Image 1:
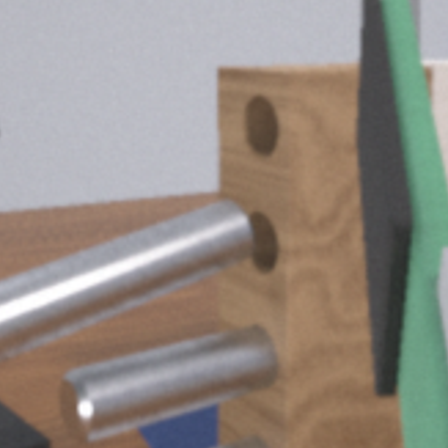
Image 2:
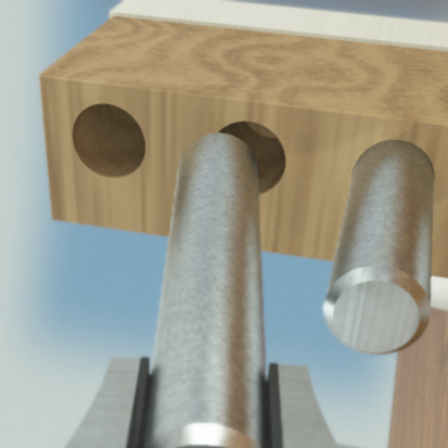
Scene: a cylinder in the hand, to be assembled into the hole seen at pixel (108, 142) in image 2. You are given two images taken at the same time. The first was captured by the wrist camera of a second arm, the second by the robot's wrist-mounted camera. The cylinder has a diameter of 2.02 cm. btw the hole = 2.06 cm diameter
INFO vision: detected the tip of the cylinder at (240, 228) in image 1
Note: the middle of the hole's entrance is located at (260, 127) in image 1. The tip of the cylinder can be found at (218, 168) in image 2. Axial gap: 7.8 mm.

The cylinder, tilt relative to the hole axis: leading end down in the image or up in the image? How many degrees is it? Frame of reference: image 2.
1.8° up
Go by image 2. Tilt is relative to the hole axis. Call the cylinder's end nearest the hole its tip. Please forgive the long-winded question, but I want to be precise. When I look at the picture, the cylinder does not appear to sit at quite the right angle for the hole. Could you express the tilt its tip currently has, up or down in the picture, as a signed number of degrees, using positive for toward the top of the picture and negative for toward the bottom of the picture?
+1.8°
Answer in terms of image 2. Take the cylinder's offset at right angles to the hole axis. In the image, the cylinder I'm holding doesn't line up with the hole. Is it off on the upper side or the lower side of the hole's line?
lower
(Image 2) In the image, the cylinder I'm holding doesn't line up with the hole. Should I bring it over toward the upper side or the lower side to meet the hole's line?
upper
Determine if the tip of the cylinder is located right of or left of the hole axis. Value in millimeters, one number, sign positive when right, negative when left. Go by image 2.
+31.7
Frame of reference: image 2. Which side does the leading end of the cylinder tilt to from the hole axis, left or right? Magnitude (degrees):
11.3° left
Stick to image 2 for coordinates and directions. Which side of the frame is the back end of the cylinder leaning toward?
Right
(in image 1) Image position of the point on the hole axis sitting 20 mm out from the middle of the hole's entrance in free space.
(206, 131)
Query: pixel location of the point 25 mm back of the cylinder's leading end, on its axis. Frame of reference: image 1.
(171, 255)
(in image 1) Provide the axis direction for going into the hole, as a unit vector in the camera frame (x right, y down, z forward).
[0.80, -0.05, 0.59]
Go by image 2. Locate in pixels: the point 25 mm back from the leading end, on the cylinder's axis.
(215, 215)
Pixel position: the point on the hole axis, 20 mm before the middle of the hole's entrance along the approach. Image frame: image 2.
(82, 171)
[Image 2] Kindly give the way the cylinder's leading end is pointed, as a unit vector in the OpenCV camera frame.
[0.03, -0.65, 0.76]
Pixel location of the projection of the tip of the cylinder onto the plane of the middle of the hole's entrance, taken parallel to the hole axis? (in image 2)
(224, 156)
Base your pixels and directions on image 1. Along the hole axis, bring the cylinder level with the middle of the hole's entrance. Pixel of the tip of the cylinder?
(260, 225)
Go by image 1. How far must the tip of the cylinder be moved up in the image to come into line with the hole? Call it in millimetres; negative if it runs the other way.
+31.1
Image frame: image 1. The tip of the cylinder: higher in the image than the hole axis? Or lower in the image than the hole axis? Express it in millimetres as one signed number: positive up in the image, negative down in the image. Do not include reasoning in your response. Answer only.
-31.1
